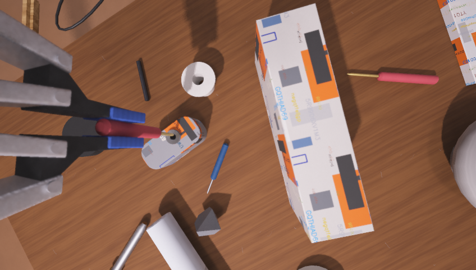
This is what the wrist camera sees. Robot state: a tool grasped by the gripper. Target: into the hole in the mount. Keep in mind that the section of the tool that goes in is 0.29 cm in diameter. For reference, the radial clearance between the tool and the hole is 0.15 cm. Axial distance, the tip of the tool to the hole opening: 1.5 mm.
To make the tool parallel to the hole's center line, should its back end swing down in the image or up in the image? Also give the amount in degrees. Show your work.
Leading end at [173, 134]
50 mm back along its center line: [143, 131]
If it were straight, that would be at [143, 134]
The difference has a component of 2.5 px up in the image
At about 1.43 px/mm, that's 2.5 / 1.43 = 1.7 mm
Its back end leans asin(1.7 / 50) = 2° that way, so its leading end points down in the image
Final answer: down, 2°
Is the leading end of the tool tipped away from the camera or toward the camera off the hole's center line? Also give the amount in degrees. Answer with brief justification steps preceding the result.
If it were straight, the tool would be seen about 23° from end-on
It's seen about 24° from end-on
Its back end leans 24 - 23 = 1° away from the camera, so its leading end points toward the camera
Final answer: toward, 1°
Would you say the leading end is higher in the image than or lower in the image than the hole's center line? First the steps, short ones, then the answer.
Leading end at [173, 134], hole at [172, 136]
Gap along the axis ≈ 1.5 mm
Pushed straight in, it lands at [174, 134]
Its miss has a component of 2.0 px up in the image
Scale that way ≈ 1.03 px/mm
Offset = 2.0 / 1.03 = 1.9 mm
Final answer: higher
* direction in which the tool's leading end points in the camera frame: [0.08, 0.05, 1.00]
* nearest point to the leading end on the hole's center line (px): [171, 136]
